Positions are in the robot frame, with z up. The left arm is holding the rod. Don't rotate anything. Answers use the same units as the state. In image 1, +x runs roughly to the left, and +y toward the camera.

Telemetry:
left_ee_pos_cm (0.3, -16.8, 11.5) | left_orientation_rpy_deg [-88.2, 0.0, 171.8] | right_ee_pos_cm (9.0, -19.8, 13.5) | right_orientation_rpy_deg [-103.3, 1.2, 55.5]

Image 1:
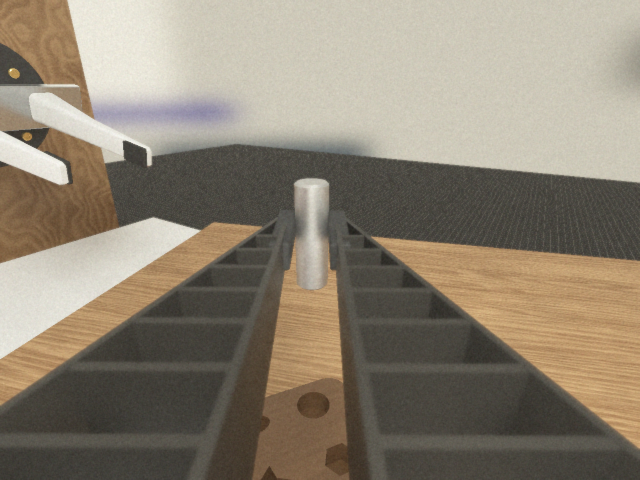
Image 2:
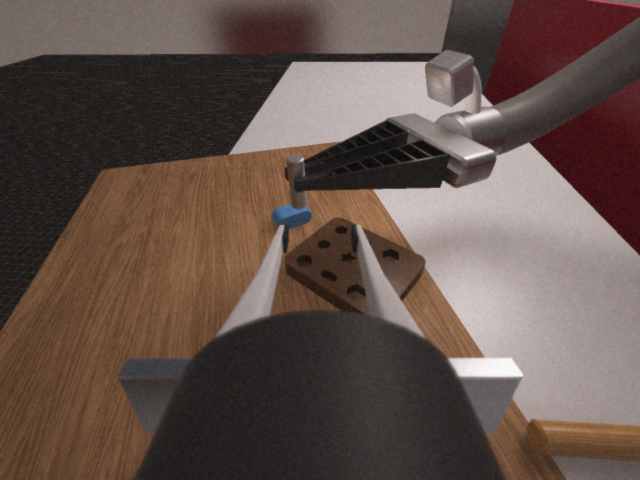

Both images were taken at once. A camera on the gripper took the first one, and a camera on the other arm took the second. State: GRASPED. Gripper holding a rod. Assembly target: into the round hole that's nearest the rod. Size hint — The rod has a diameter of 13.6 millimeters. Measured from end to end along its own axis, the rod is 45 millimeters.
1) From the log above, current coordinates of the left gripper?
(0.3, -16.8, 11.5)

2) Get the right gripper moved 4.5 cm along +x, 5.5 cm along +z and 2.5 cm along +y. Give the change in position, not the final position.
(4.5, 2.5, 5.5)
